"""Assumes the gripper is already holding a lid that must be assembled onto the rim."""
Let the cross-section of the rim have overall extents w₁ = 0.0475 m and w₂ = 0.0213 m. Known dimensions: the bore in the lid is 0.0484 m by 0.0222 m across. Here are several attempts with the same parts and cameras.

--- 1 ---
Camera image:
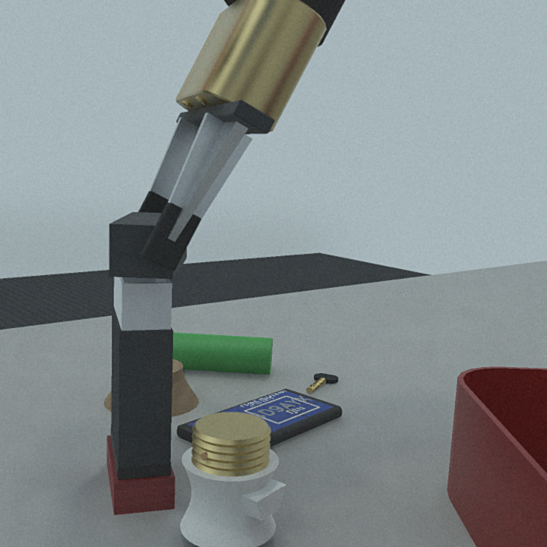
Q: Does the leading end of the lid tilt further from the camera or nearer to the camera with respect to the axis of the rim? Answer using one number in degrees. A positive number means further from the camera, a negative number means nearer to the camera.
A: 0
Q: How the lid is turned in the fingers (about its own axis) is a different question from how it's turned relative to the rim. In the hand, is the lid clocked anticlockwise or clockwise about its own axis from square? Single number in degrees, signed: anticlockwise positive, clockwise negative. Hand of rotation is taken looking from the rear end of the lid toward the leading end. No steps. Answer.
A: -16
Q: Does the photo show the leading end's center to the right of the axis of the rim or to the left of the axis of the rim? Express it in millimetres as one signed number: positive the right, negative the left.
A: +4.3
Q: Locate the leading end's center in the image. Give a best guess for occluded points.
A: [151, 267]
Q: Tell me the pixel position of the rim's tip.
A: [141, 273]

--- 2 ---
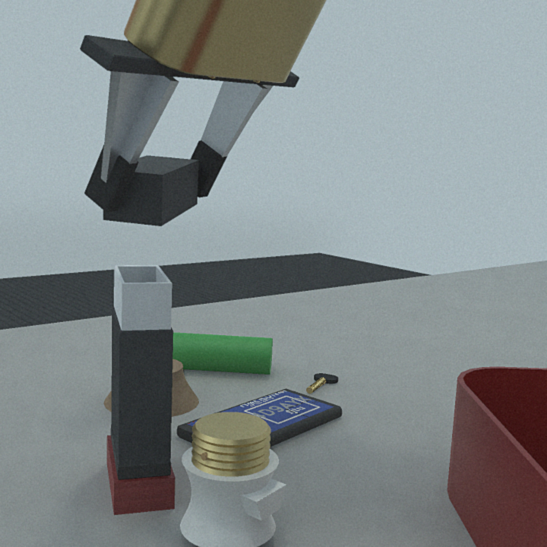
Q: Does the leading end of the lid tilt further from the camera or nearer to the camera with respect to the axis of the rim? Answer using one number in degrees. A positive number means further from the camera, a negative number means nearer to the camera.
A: +7
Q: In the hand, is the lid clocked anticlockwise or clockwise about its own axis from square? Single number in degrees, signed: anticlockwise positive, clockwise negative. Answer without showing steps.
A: +19
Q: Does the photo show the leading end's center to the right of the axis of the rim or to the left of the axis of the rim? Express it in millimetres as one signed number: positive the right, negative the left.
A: +5.0
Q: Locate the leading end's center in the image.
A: [153, 212]
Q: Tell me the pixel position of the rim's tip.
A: [141, 273]

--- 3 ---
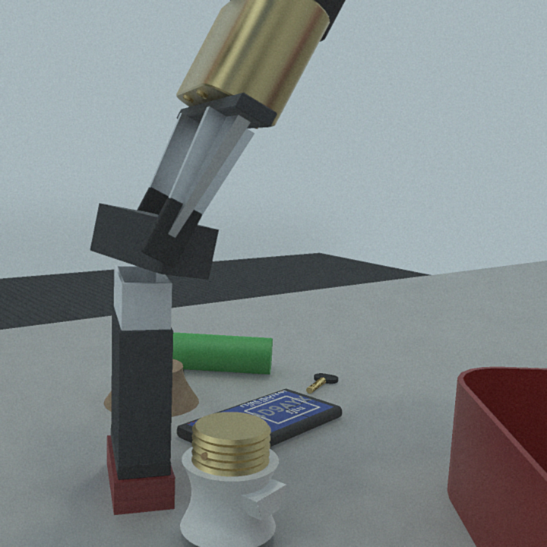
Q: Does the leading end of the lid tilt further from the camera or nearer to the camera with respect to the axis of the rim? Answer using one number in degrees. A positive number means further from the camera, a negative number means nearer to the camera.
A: -4
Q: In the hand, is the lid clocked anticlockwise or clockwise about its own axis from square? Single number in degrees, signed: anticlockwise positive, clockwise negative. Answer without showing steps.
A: +30
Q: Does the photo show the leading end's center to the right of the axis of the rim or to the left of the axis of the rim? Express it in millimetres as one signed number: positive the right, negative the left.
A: +2.7
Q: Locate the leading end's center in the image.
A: [147, 264]
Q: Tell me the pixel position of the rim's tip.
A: [141, 273]

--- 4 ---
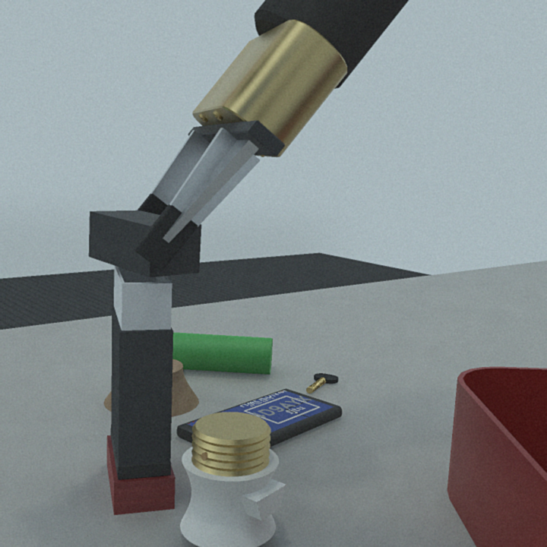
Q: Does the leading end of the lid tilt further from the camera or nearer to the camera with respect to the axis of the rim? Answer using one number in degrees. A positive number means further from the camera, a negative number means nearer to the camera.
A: +1
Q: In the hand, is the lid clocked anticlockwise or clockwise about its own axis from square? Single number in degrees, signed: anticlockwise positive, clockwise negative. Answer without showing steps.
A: +26
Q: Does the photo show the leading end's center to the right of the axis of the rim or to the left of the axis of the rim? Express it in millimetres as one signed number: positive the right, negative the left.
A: +0.3
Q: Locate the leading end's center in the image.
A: [142, 264]
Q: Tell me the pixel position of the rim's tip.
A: [141, 273]

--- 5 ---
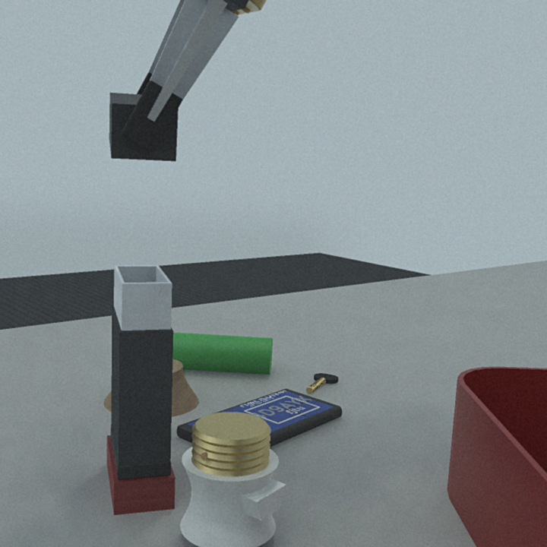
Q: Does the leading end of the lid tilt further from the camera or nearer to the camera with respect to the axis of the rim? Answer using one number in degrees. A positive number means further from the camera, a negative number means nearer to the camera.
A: +8
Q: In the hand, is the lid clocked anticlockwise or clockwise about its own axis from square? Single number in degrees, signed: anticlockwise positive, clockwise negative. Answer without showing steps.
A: +3
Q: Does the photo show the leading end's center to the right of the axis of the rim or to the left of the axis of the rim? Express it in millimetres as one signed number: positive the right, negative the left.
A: -1.2
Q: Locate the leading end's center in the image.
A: [140, 150]
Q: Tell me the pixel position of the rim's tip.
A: [141, 273]

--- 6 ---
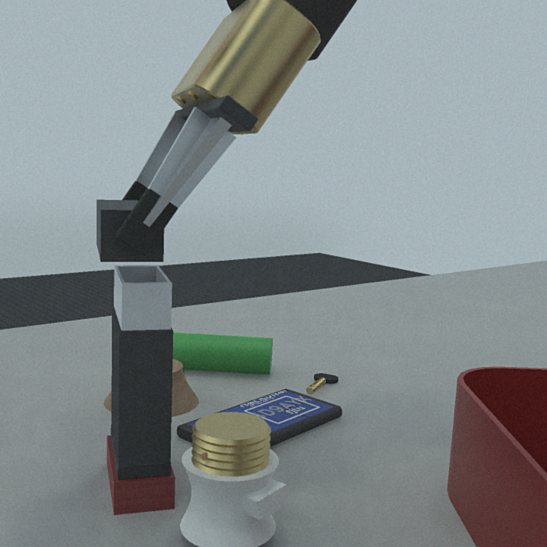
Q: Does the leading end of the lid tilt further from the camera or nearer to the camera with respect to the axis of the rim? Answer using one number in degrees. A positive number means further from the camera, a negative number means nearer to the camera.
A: 0
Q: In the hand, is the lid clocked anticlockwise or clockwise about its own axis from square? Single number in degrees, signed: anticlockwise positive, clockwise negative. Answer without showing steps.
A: 0
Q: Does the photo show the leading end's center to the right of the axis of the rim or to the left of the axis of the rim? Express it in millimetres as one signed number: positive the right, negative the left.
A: -6.2
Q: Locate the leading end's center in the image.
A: [127, 252]
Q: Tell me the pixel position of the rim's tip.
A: [141, 273]

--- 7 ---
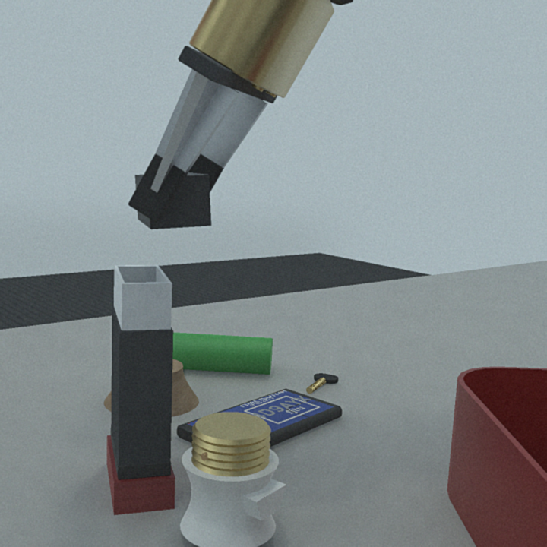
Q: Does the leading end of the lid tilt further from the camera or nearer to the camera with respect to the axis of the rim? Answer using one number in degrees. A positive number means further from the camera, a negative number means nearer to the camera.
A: -1
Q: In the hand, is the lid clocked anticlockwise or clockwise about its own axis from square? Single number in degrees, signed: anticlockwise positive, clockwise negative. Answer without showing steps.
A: +26
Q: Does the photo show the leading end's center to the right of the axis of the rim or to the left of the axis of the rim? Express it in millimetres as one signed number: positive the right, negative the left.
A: +13.6
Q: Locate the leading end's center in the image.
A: [172, 222]
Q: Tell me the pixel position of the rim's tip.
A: [141, 273]

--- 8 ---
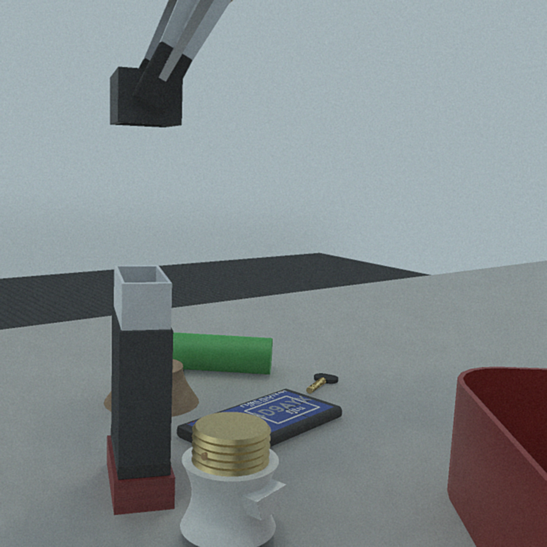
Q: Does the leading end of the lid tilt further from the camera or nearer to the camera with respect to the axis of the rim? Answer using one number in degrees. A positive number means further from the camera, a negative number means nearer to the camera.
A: 0
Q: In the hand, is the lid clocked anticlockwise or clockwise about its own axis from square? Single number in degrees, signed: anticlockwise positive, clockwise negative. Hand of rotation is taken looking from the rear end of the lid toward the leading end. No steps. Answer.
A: 0
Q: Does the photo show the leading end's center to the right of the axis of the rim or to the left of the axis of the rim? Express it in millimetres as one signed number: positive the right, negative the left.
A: 0.0
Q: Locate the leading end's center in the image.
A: [143, 125]
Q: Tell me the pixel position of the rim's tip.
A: [141, 273]
